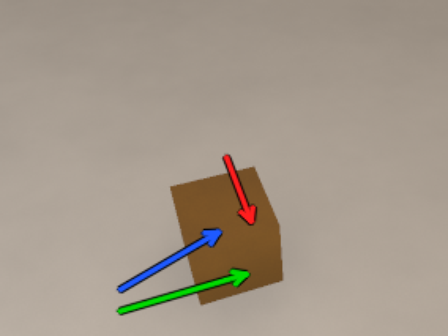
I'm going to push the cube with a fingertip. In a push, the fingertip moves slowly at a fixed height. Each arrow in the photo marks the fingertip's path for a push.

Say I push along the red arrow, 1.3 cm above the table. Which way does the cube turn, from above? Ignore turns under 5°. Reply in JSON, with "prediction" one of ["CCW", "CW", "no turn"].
{"prediction": "CW"}

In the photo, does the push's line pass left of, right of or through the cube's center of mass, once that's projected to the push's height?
Right of it

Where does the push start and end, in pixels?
From (226, 157) to (251, 221)
